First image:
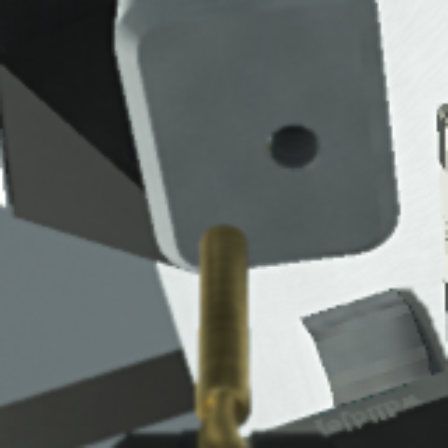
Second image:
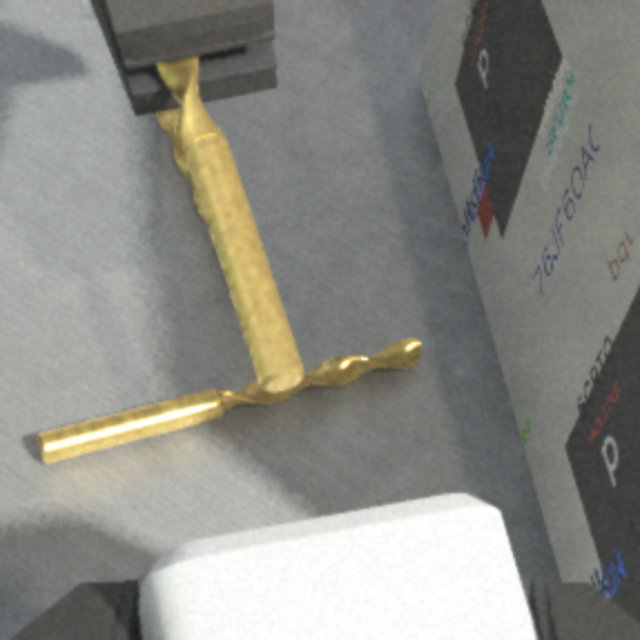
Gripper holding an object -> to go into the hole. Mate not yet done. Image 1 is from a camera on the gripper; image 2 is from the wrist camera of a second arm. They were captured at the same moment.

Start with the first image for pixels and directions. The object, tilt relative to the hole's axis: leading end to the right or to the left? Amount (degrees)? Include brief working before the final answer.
Leading end at (224, 243)
20 mm back along its center line: (223, 363)
If it were straight, that would be at (223, 376)
The difference has a component of 1.2 px to the right
At about 12.06 px/mm, that's 1.2 / 12.06 = 0.1 mm
Its rear end leans asin(0.1 / 20) = 0° that way
Final answer: 0°
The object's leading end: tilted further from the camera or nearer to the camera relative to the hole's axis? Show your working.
Leading end at (224, 243)
20 mm back along its center line: (223, 363)
If it were straight, that would be at (223, 376)
The difference has a component of 12.6 px nearer to the camera
At about 9.49 px/mm, that's 12.6 / 9.49 = 1.3 mm
Its rear end leans asin(1.3 / 20) = 4° that way, so its leading end points further from the camera
Final answer: further
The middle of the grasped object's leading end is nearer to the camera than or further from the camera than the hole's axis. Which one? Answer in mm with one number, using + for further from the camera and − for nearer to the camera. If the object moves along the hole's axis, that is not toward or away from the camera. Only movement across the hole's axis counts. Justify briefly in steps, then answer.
The first image: leading end at (224, 243), hole at (293, 149)
The second image: leading end at (284, 383), hole at (314, 559)
Let g be the gap along the axis, d the offset away from the first image's camera, and s the offset to the right in the first image
s ≈ -7.0 mm
In the first image it looks 8.2 mm out along the axis: 0.51 g + 0.86 d + 0.04 s = 8.2
In the second image it looks 16.9 mm out along the axis: 0.97 g - 0.02 d - 0.25 s = 16.9
Solving: g = 15.6 mm, d = 0.6 mm
Final answer: 0.6
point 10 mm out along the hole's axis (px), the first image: (297, 202)
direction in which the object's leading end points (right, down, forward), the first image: [-0.01, -0.55, 0.84]
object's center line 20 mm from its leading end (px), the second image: (225, 204)
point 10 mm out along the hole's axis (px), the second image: (290, 464)
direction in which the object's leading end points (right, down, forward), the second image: [0.30, 0.92, -0.26]
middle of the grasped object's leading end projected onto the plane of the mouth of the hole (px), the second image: (322, 537)
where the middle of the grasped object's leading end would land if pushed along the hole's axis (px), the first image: (224, 156)
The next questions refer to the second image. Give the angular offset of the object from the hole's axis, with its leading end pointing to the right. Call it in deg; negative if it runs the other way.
4
